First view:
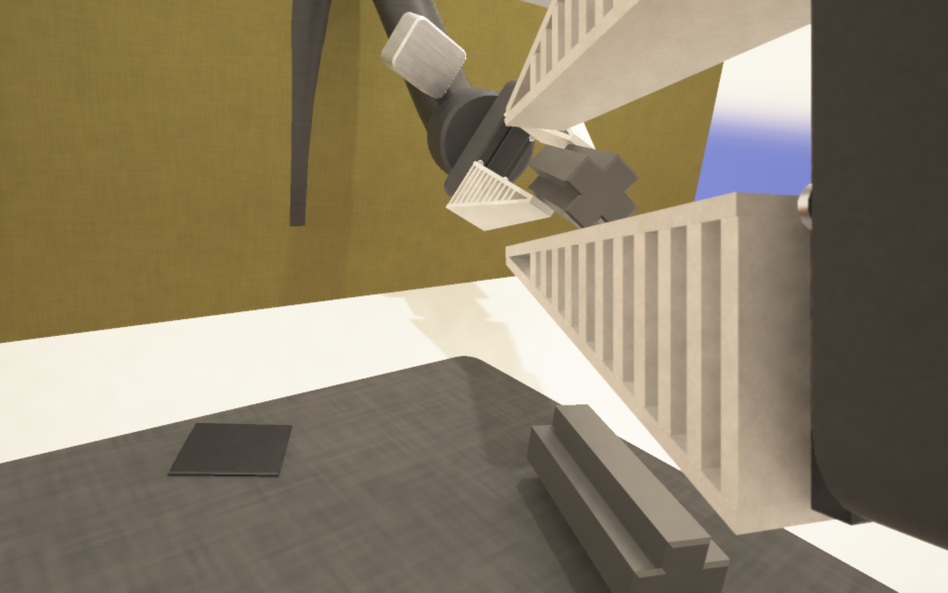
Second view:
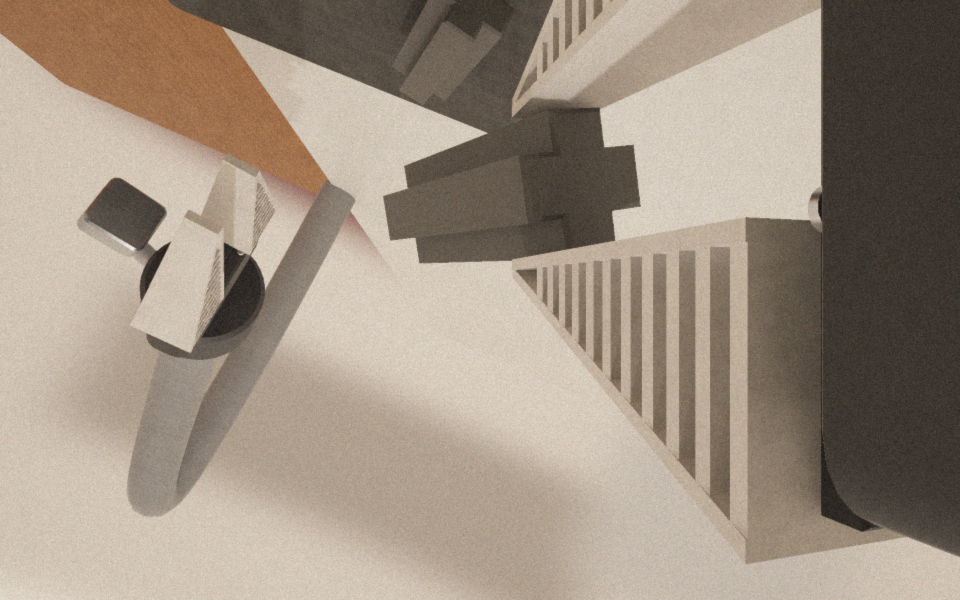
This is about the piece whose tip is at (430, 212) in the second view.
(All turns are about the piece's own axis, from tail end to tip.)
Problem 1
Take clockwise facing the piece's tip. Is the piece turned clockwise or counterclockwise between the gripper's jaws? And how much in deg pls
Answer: Clockwise, 10.3°
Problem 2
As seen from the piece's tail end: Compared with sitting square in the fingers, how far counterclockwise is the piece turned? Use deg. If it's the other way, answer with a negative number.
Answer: 10.3
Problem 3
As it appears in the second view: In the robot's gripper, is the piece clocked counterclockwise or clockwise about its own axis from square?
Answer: Counterclockwise
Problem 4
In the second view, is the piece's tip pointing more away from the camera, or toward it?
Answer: Away
